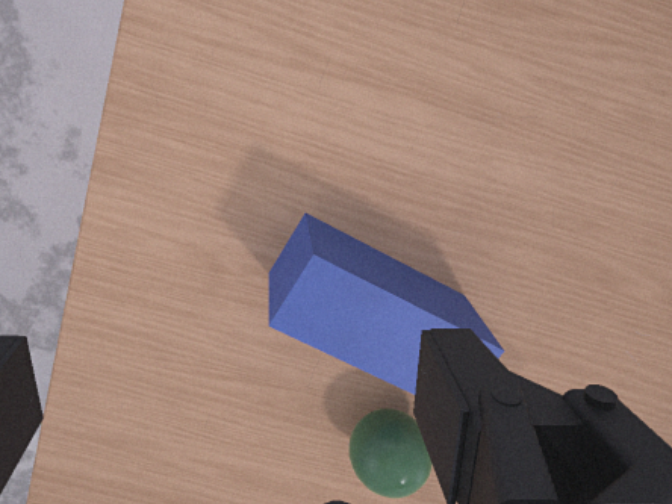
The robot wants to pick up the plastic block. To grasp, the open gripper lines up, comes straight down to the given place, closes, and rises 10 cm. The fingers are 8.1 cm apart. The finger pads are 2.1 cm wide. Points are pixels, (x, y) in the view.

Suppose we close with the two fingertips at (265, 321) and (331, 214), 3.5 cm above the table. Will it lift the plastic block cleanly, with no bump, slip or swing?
Yes.
